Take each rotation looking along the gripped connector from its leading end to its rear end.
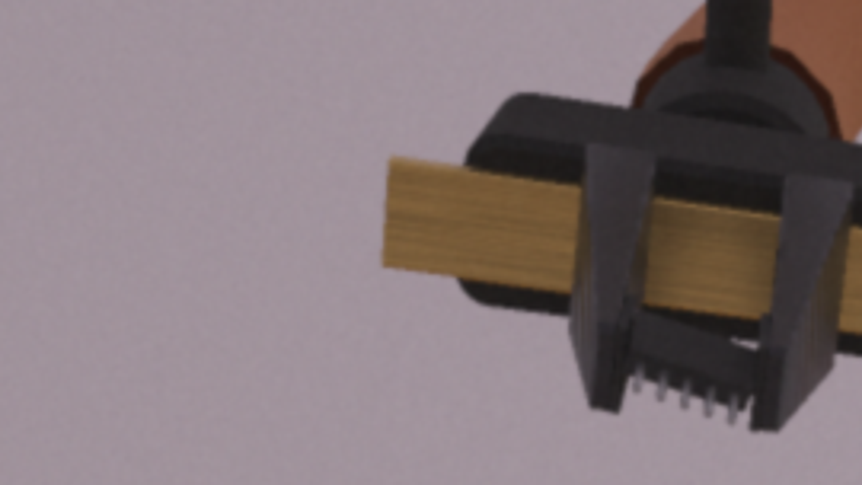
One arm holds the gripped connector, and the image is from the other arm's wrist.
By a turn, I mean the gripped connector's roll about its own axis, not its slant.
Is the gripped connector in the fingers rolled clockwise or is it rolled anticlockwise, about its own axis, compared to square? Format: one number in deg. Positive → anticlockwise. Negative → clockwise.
-12.9
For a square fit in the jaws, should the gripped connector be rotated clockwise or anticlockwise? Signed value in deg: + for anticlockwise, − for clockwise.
12.9
